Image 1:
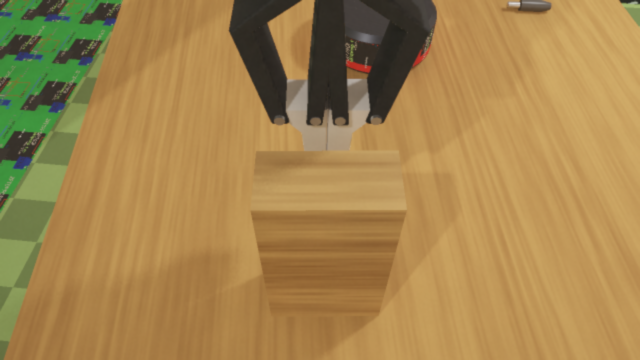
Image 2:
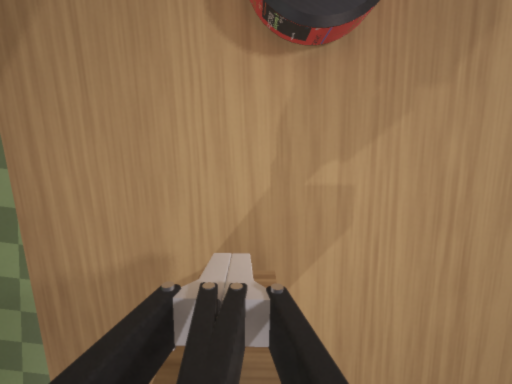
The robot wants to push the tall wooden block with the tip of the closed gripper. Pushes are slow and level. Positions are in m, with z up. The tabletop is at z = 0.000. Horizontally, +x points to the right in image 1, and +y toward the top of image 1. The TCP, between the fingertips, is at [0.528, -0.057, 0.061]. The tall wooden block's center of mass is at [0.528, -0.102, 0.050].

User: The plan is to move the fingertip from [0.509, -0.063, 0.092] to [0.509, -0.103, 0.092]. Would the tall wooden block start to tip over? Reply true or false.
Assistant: true
